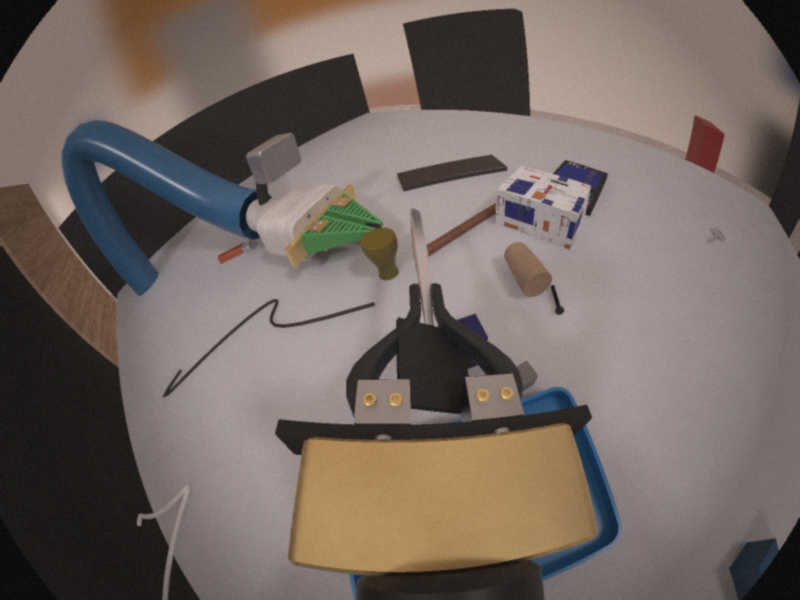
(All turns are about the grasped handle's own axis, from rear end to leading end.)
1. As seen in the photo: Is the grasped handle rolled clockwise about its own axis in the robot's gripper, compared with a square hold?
Yes
